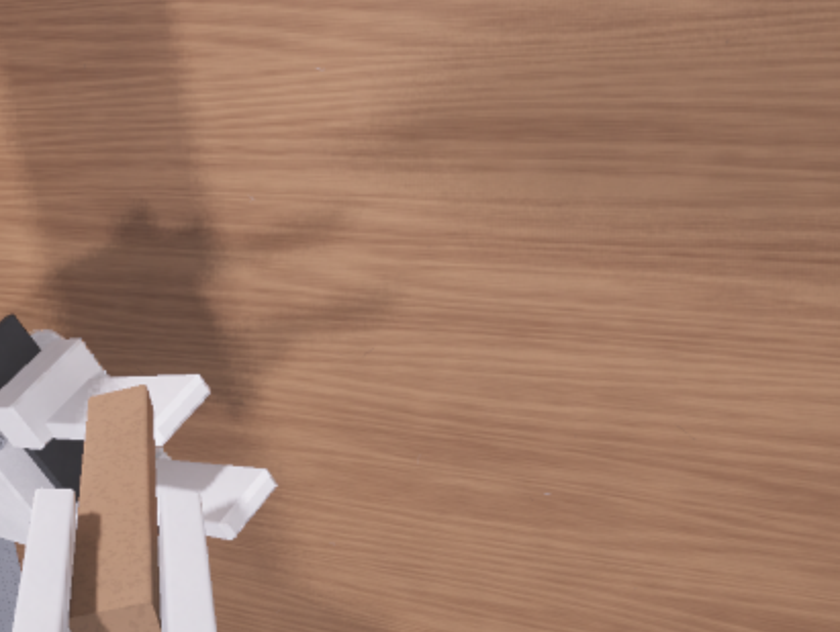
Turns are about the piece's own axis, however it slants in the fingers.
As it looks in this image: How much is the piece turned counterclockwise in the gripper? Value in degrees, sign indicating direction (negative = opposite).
16.7
